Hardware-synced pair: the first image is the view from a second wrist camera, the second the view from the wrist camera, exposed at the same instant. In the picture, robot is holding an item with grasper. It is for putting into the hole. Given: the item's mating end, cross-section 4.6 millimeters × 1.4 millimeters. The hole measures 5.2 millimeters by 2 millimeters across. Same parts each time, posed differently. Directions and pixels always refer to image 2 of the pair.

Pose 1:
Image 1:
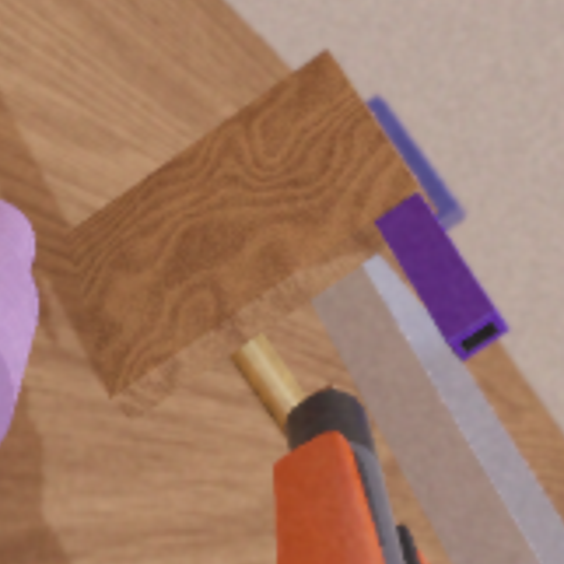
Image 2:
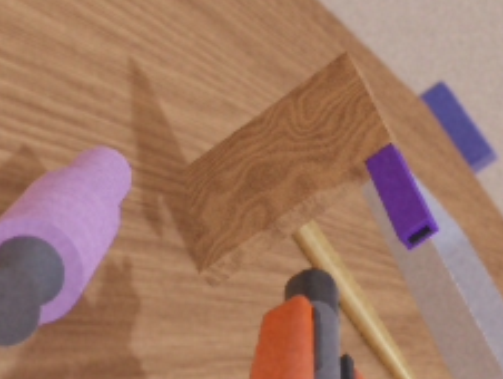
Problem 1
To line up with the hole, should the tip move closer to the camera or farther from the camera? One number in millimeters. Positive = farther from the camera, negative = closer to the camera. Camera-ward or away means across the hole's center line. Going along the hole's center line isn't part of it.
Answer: 10.4
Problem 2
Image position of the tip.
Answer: [310, 271]
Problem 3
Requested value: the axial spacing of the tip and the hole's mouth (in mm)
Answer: 10.3 mm

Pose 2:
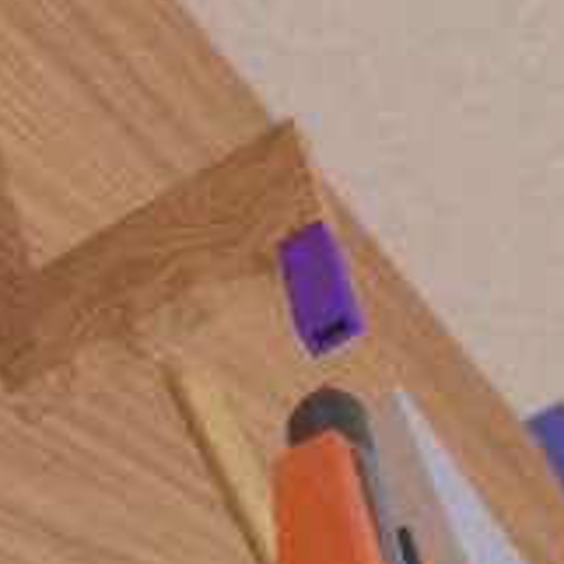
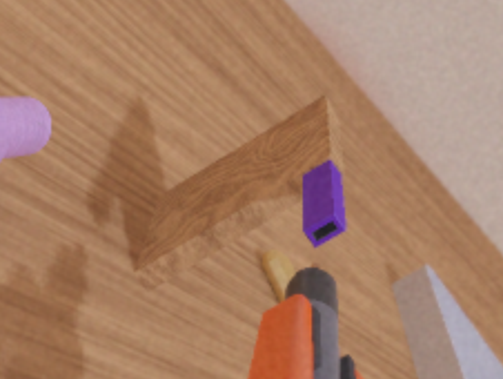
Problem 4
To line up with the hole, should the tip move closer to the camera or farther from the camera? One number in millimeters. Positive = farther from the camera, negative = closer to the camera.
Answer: -2.0
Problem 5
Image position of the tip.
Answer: [310, 271]
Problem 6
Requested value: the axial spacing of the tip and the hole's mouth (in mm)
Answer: 14.1 mm

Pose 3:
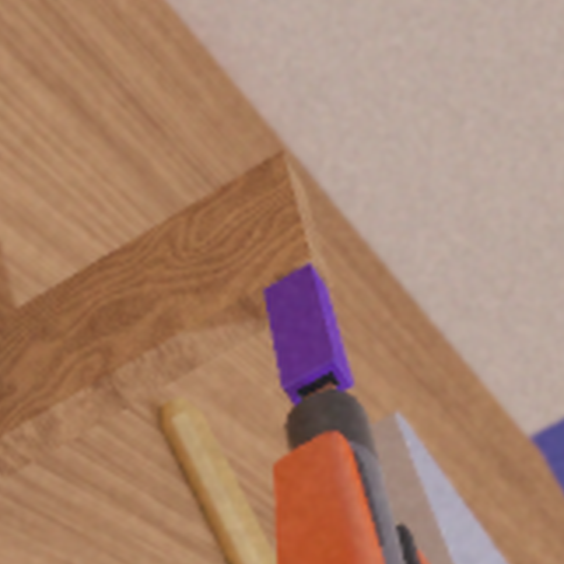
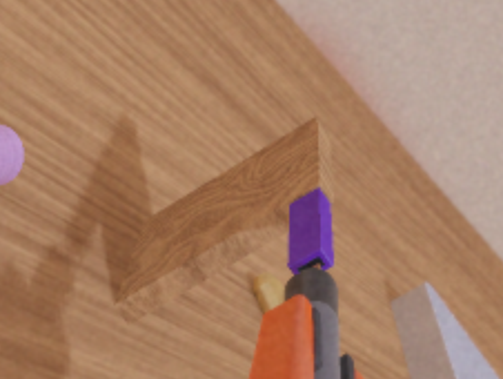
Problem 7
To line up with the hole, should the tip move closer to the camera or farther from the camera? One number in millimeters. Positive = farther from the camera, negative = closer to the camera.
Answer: 0.0
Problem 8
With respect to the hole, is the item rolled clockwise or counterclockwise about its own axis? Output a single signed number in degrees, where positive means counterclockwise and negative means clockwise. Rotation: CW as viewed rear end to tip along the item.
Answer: 0
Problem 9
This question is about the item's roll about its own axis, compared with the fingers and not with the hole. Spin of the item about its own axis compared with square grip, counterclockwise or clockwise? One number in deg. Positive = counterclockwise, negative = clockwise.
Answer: 0
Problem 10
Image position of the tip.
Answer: [310, 271]
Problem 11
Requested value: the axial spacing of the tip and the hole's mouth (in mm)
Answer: 1.9 mm

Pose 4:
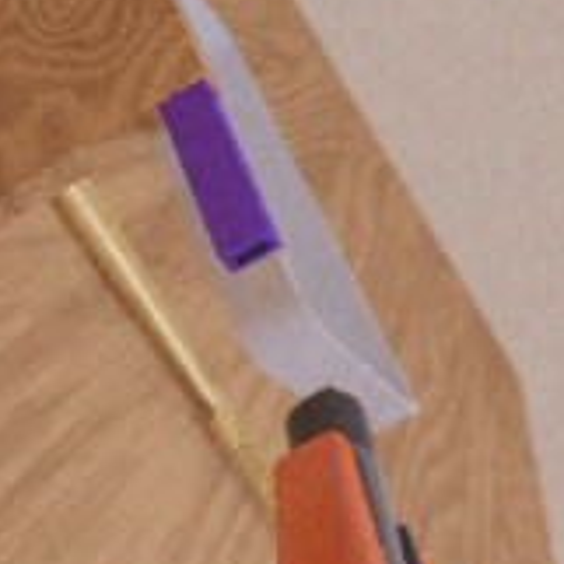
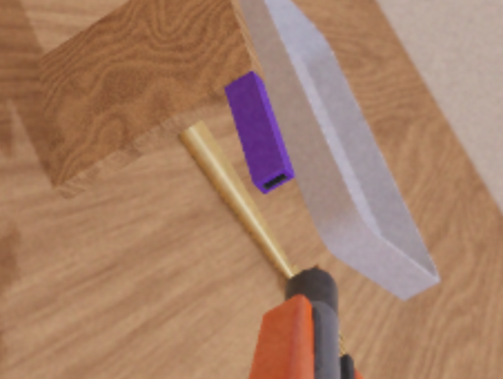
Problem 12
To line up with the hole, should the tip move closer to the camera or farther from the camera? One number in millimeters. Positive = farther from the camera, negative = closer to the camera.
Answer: -2.8
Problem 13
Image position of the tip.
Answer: [310, 271]
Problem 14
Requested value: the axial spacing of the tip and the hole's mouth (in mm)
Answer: 22.8 mm

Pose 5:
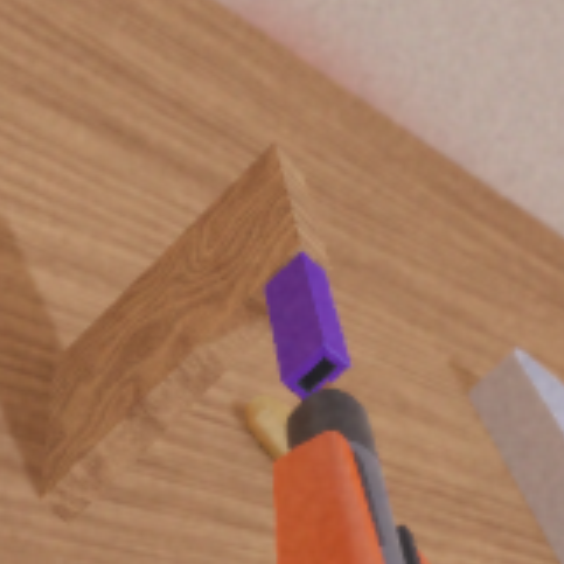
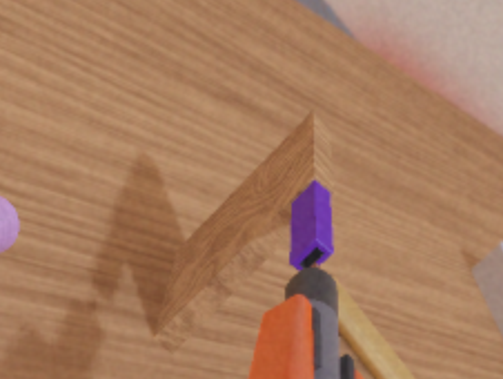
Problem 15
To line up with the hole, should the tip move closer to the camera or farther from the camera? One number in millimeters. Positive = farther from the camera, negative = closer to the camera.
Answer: -0.2
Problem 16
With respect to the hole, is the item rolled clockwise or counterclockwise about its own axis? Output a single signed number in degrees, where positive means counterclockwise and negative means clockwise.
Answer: 0
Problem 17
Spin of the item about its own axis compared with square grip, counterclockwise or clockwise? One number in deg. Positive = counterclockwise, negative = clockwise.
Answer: 15
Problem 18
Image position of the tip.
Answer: [310, 271]
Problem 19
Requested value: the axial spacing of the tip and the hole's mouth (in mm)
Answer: 5.1 mm

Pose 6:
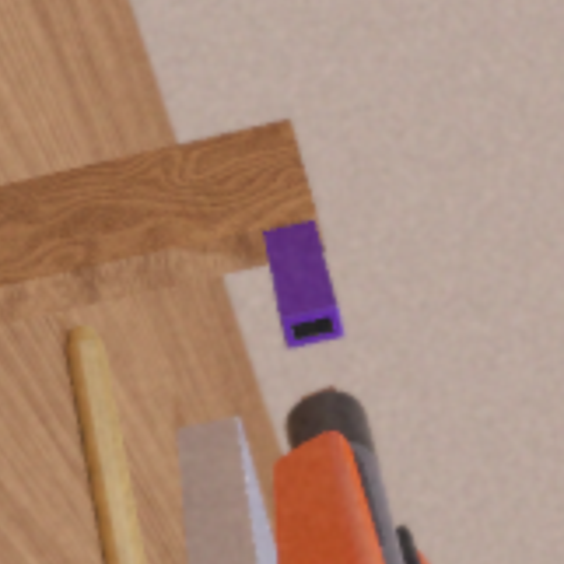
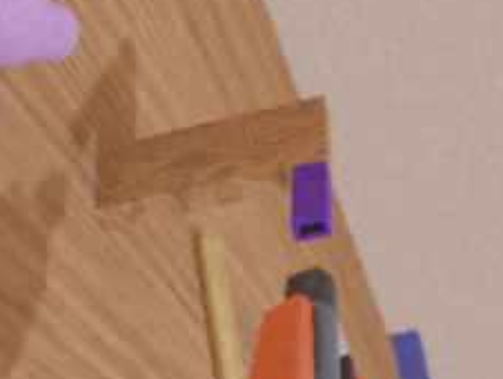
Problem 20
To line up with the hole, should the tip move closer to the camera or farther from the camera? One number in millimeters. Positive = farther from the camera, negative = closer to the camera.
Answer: -3.9
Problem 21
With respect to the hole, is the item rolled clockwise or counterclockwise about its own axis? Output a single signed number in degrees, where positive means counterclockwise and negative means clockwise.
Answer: 9
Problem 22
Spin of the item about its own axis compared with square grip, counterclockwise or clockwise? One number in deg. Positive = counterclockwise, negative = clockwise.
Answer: -10
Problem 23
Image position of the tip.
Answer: [310, 271]
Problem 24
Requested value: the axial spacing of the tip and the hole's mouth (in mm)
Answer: 11.6 mm
